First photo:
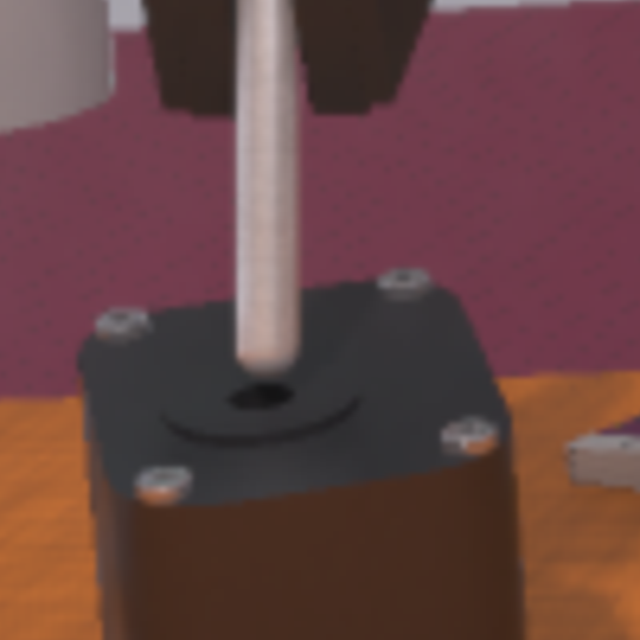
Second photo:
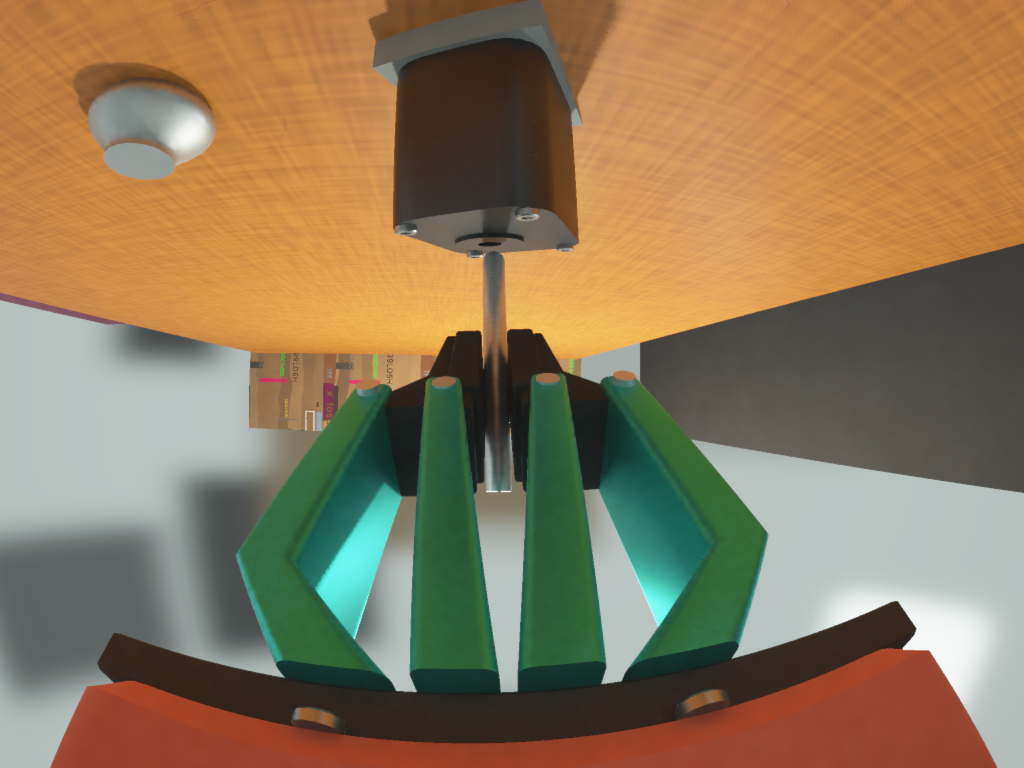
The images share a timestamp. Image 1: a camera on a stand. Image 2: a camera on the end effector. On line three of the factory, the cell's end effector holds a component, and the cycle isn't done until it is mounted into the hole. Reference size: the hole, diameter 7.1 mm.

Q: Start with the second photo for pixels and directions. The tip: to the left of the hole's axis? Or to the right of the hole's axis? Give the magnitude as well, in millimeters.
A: 1.1 mm right

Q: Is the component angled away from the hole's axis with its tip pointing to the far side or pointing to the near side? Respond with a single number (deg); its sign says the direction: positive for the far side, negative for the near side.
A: 22

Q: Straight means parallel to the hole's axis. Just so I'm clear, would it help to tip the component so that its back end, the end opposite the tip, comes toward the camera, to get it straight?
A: No

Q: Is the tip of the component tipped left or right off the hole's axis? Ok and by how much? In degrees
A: 1° right

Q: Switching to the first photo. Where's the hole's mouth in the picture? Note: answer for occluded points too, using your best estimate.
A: (261, 397)

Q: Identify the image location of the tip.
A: (267, 377)

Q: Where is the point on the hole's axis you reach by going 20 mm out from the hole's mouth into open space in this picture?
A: (246, 219)

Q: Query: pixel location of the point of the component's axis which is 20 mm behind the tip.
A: (267, 187)

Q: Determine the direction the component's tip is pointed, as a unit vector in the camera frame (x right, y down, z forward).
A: [0.03, 0.98, -0.19]

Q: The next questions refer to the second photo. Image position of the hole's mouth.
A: (489, 244)

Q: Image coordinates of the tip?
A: (493, 252)

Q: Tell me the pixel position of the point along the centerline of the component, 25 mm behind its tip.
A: (494, 329)

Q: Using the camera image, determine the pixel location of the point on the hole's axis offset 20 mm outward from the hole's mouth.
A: (491, 310)

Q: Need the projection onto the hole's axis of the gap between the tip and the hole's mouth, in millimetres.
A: 2.5

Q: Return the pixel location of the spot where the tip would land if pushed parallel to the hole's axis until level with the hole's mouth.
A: (493, 244)

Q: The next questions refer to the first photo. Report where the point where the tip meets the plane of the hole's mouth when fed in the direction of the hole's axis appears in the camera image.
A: (269, 400)

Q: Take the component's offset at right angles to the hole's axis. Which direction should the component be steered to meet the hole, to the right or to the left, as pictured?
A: It should be steered to the left.

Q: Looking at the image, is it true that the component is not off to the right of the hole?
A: No

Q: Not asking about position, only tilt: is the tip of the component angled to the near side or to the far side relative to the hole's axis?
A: near side

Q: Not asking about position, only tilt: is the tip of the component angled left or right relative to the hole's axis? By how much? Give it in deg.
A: 5° left
